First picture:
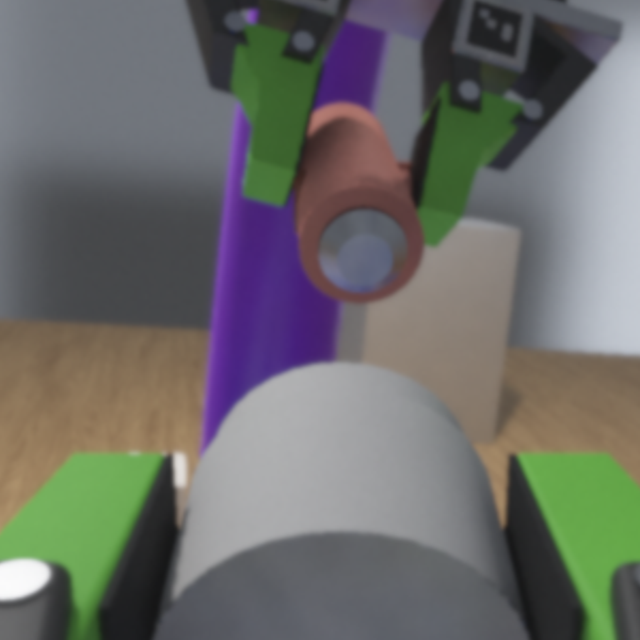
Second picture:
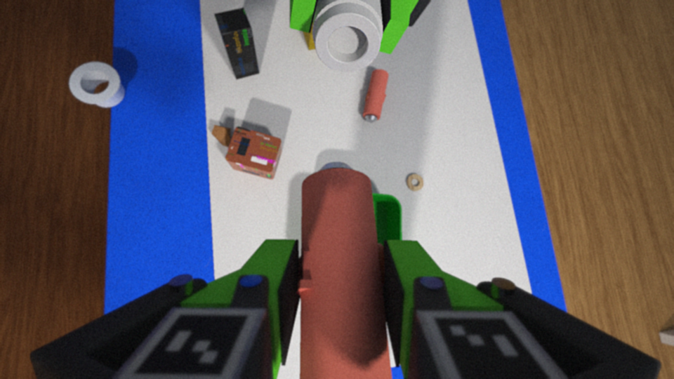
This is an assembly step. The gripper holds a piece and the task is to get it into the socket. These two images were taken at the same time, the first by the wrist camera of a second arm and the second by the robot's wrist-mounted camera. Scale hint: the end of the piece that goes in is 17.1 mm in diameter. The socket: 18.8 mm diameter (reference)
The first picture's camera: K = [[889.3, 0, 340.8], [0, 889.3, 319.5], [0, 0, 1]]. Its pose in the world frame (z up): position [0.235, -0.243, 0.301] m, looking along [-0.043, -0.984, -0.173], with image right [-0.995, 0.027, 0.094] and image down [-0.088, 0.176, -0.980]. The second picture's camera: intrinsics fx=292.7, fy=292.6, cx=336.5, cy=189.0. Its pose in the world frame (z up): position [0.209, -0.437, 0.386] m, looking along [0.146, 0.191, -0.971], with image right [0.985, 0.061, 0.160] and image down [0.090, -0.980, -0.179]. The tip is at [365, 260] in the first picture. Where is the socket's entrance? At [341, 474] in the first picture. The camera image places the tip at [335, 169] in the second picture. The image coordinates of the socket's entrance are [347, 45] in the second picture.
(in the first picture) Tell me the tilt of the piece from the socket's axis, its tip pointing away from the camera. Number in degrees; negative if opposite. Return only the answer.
0

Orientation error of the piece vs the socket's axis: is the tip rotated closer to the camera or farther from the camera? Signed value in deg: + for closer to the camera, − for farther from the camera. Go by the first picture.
0

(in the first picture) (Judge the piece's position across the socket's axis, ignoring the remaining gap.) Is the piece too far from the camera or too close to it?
Too far from the camera, by 1.4 mm.

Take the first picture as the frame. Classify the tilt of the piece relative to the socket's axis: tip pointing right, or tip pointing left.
right

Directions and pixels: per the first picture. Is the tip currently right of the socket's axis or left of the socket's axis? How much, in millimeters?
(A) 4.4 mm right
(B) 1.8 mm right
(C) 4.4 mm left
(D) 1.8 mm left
A

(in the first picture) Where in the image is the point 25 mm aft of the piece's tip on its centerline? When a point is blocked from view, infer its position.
[355, 215]

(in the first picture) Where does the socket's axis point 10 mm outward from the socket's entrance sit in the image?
[341, 427]

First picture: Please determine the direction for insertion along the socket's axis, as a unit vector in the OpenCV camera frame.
[0.00, 0.45, -0.89]

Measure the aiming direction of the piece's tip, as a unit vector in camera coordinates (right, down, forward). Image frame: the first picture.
[0.06, 0.45, -0.89]

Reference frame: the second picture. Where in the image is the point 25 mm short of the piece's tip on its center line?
[338, 235]

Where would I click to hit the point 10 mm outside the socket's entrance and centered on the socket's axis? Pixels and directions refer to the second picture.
[347, 60]

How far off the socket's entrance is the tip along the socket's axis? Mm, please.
68.2 mm

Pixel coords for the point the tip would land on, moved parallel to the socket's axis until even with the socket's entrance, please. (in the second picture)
[337, 45]

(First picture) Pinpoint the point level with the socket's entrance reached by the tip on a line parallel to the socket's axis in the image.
[378, 483]

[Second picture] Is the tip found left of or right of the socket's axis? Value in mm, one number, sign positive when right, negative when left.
-4.6

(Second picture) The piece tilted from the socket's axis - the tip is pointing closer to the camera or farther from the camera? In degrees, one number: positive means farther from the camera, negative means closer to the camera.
-1

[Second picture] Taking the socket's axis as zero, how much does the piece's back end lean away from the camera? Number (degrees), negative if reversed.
1
